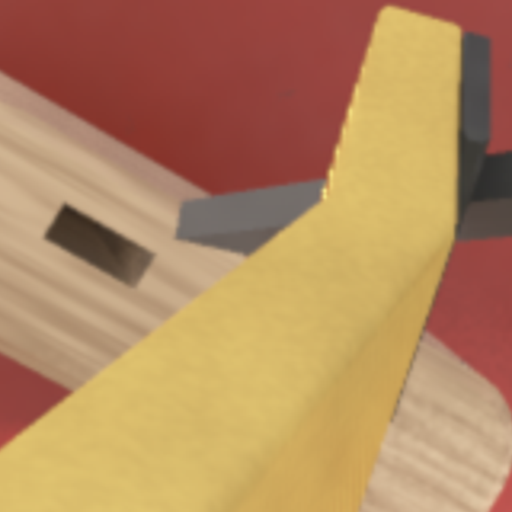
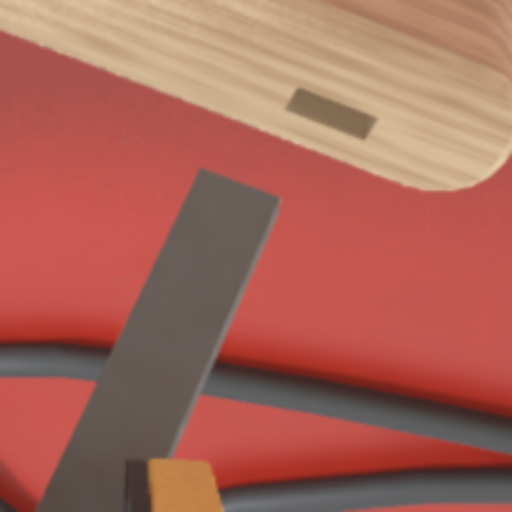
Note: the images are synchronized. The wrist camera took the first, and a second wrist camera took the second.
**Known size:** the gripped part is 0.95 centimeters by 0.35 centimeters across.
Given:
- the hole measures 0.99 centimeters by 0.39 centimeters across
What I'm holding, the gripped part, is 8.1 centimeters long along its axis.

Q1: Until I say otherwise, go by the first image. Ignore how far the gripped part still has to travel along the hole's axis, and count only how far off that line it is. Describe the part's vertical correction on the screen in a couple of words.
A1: Move it down
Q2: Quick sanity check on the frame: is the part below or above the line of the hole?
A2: Above
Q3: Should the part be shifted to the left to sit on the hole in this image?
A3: Yes
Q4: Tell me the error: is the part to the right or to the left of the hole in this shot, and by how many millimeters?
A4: To the right, 10 millimeters
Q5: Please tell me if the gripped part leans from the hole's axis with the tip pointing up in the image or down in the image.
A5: Down
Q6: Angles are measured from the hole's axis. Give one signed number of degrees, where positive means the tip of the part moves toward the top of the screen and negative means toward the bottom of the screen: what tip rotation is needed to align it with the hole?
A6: 11
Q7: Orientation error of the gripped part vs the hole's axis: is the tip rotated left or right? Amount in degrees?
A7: 19 deg left
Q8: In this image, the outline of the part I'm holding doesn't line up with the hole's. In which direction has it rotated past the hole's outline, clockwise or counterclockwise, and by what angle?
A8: Counterclockwise, 17°.
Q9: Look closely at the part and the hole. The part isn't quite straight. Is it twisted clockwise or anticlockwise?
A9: anticlockwise
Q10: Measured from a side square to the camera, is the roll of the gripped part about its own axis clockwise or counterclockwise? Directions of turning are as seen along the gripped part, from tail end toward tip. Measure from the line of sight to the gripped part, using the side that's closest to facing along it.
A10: Clockwise
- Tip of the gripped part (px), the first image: (225, 231)
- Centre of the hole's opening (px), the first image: (99, 246)
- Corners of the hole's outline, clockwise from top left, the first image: (64, 201), (156, 254), (134, 289), (41, 237)
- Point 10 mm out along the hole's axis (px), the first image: (111, 264)
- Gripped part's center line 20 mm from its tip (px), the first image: (337, 217)
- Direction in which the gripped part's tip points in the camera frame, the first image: [-0.59, 0.10, 0.80]
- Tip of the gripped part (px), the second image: (239, 190)
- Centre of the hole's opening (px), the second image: (331, 113)
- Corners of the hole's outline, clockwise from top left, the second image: (297, 86), (378, 118), (364, 140), (284, 109)
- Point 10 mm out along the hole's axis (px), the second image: (327, 173)
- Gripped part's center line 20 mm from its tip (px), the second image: (169, 342)
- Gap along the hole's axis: 9 mm
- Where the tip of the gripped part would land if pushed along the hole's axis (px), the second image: (246, 135)
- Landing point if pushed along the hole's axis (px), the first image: (209, 215)
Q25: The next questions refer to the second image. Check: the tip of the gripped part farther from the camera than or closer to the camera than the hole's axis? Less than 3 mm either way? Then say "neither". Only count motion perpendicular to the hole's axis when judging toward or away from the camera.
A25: Farther
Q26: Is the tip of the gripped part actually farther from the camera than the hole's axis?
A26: Yes
